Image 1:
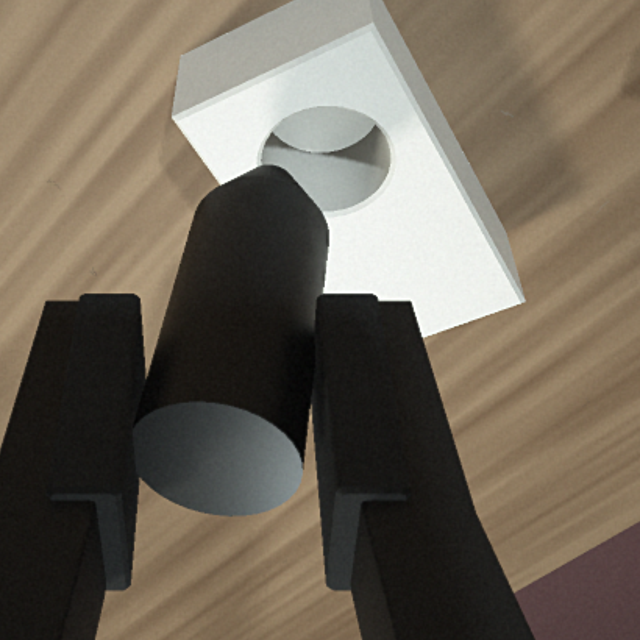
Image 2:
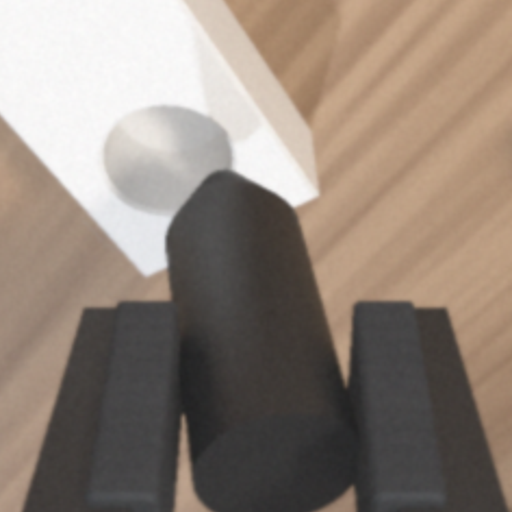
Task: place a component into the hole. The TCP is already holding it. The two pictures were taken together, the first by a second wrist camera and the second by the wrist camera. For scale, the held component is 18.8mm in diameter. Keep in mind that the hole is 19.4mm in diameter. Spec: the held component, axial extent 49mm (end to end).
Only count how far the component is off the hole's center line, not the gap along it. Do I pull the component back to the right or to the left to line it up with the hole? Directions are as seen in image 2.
left
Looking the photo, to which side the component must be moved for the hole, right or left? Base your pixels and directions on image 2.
Left
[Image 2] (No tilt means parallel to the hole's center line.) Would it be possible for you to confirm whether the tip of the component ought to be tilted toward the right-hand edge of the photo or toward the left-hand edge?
It ought to be tilted toward the right-hand edge.
